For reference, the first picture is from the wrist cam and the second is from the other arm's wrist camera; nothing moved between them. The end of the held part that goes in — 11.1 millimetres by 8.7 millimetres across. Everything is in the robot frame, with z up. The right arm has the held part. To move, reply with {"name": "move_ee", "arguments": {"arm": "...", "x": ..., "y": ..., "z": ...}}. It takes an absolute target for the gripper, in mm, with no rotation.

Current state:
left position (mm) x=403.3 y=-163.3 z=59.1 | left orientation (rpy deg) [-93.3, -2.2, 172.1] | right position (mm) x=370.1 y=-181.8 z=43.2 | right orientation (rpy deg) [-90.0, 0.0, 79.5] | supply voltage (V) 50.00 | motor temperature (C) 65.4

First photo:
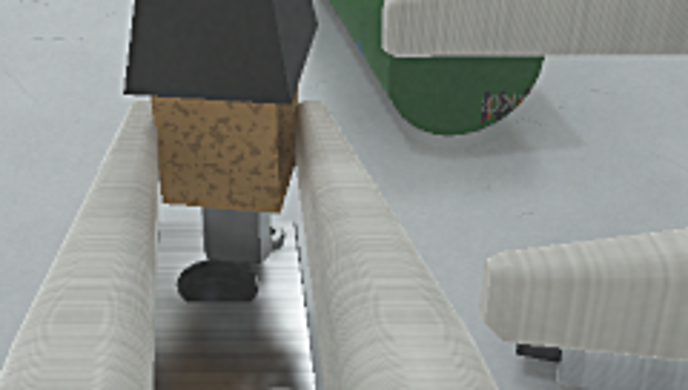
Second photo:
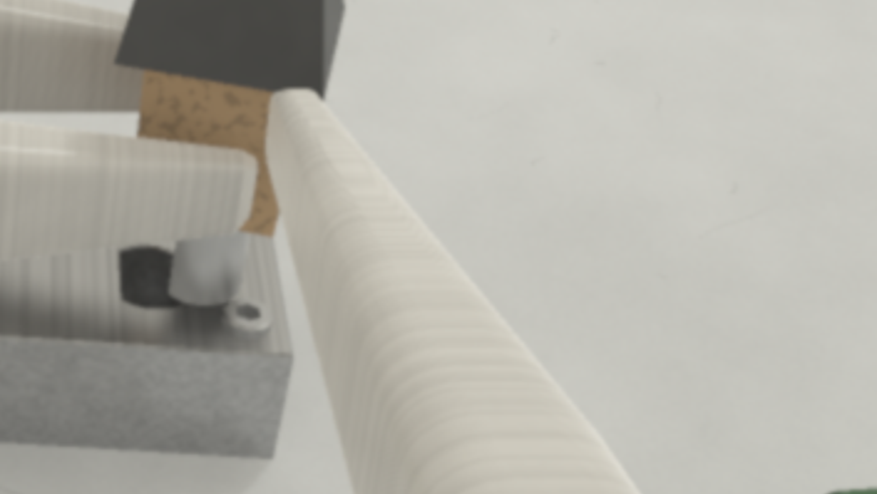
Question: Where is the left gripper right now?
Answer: x=403.3 y=-163.3 z=59.1
